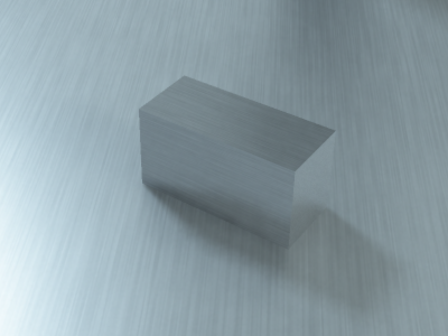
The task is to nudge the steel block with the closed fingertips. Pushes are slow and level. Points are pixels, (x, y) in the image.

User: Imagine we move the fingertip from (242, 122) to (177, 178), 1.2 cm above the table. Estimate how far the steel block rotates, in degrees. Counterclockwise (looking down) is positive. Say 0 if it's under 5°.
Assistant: 45
